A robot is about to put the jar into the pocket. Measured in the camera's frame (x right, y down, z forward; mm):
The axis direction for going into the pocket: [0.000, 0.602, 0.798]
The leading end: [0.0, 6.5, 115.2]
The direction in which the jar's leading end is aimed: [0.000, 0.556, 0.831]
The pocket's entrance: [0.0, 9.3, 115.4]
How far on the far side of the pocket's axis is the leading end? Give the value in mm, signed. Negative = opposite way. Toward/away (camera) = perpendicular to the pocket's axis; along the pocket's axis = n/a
2

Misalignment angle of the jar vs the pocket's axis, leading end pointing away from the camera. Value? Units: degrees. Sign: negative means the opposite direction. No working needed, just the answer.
3

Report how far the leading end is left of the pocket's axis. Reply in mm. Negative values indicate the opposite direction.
0

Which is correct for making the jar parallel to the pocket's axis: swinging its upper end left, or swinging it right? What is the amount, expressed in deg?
0 degrees
